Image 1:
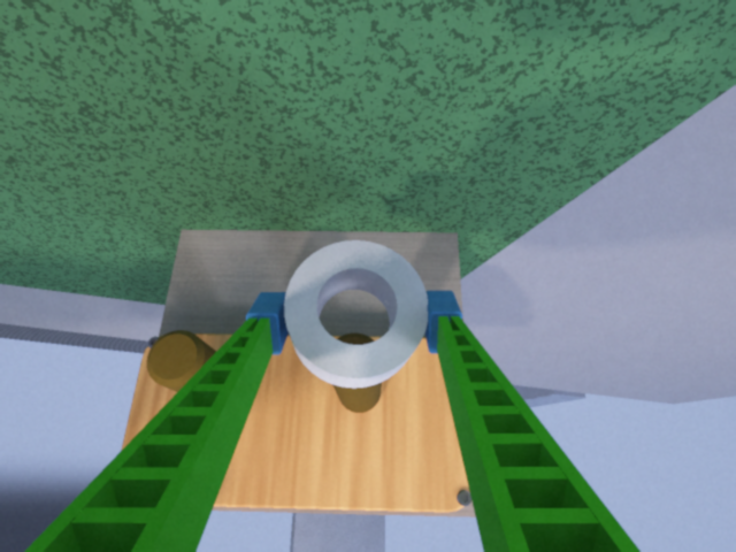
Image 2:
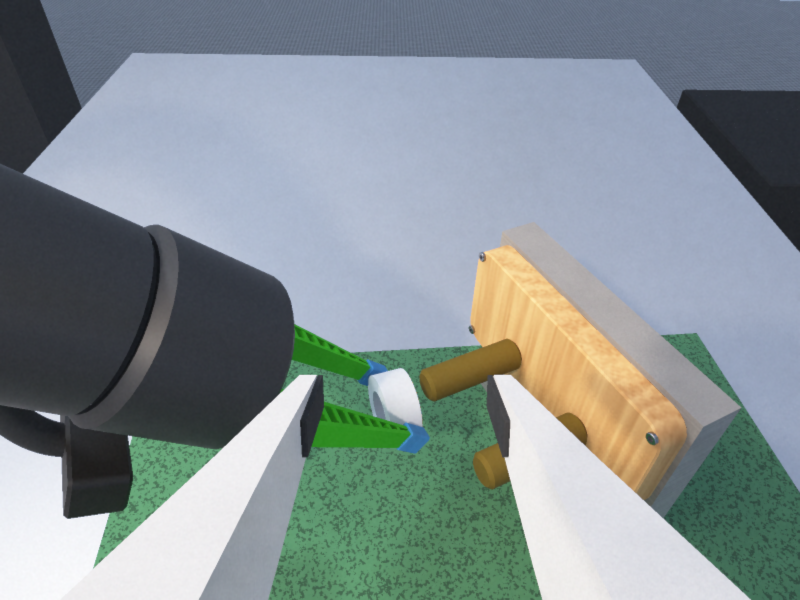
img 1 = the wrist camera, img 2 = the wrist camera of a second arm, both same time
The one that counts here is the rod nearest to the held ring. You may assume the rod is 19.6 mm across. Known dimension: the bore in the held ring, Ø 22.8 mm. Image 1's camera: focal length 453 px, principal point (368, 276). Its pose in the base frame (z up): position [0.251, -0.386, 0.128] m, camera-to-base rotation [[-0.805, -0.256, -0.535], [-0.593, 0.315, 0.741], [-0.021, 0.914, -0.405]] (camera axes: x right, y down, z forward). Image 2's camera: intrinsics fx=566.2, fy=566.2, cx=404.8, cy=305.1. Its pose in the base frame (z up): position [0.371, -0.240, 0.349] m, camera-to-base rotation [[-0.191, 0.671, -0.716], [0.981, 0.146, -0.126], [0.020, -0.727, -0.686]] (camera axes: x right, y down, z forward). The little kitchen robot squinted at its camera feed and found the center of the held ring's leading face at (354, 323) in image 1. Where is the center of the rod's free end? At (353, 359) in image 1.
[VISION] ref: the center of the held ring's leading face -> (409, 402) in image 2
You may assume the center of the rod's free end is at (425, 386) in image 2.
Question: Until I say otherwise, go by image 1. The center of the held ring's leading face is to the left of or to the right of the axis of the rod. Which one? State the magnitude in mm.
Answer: 2.0 mm right

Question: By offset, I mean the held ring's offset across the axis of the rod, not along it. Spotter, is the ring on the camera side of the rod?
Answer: No

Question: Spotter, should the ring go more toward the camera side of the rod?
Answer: Yes

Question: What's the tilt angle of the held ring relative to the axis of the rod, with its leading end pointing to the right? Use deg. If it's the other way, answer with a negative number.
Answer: -5

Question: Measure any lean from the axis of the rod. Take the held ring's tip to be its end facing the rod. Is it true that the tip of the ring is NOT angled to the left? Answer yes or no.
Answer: no

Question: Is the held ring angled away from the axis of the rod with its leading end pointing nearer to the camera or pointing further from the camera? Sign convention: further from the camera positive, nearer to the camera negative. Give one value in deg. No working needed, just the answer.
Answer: +3

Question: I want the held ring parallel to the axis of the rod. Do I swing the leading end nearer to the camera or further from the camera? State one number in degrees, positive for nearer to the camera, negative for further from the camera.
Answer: +3

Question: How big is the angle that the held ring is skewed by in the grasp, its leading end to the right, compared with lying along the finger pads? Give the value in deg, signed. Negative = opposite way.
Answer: -6
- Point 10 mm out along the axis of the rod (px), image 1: (352, 351)
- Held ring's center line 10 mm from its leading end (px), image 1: (355, 313)
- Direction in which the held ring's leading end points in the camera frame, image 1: [-0.07, 0.37, 0.93]
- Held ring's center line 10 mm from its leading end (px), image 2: (392, 406)
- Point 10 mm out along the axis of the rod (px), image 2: (409, 392)
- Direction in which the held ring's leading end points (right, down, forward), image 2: [0.93, -0.21, 0.30]
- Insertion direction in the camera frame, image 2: [0.90, -0.29, 0.33]
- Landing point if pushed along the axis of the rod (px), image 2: (424, 396)
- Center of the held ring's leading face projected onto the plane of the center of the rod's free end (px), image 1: (355, 332)

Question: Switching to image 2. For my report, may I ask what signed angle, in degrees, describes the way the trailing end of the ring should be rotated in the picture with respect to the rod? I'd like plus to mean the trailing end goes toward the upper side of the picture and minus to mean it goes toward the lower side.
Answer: -5°

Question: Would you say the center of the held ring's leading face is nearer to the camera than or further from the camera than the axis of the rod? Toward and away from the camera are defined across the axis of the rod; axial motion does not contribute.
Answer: Further

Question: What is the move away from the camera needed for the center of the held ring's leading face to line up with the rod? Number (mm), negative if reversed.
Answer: -7.9
